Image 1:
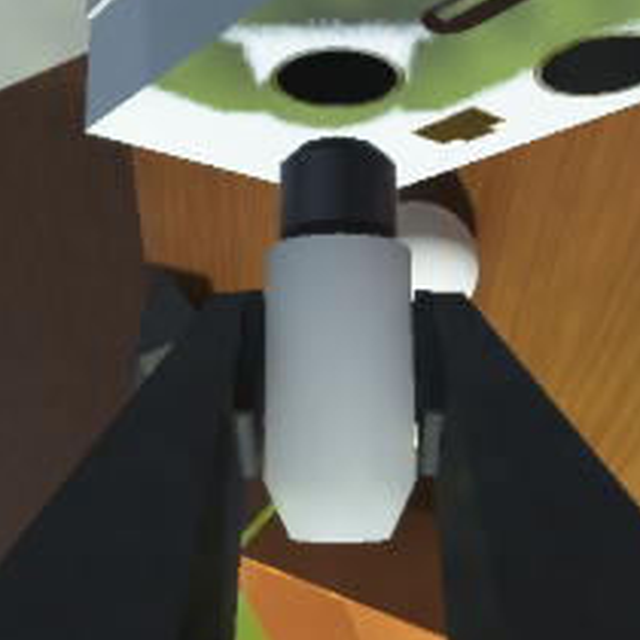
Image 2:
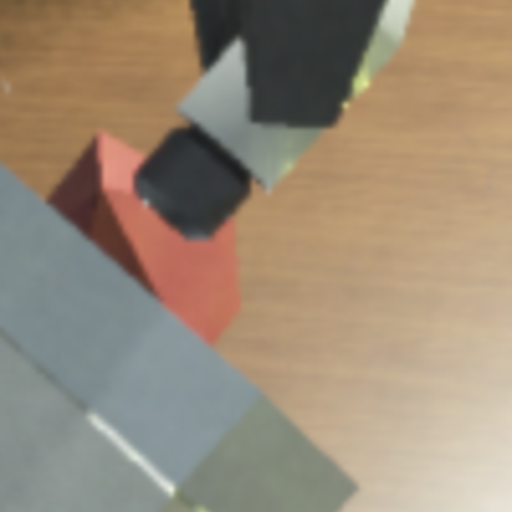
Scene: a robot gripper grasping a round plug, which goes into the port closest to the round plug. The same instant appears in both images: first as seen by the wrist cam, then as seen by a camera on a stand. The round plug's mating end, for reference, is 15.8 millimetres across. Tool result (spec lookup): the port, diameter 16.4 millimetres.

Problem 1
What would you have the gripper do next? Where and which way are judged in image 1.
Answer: It's lined up and straight, so push it straight in.
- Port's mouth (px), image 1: (337, 79)
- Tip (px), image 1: (337, 152)
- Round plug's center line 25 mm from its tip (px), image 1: (338, 336)
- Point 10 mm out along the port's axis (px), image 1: (337, 149)
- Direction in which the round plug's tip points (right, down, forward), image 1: [-0.01, -0.99, 0.15]
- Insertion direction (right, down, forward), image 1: [-0.01, -0.99, 0.15]
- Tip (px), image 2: (161, 217)
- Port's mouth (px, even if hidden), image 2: (116, 267)
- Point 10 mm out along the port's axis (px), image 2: (160, 219)
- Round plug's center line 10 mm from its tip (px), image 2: (205, 169)
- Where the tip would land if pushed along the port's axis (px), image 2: (116, 267)
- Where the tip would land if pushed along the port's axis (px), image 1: (337, 79)
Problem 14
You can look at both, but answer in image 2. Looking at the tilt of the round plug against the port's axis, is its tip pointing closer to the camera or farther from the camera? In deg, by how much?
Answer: 0.0°
